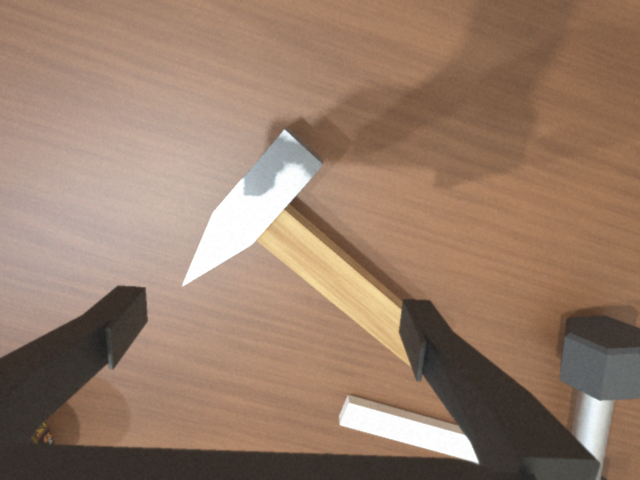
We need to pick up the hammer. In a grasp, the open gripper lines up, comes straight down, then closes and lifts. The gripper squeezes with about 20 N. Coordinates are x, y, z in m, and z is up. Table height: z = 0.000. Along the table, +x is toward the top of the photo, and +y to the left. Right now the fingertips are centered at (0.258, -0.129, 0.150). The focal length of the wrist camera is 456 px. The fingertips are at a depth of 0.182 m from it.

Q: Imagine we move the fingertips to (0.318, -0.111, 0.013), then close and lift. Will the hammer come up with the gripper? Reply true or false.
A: false

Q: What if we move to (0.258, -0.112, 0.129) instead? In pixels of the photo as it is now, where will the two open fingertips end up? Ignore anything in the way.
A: (125, 282) and (353, 293)

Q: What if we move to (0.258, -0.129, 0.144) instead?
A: (153, 298) and (397, 309)

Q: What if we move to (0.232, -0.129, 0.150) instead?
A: (154, 362) and (396, 372)

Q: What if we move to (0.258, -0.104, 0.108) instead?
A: (125, 266) and (334, 276)
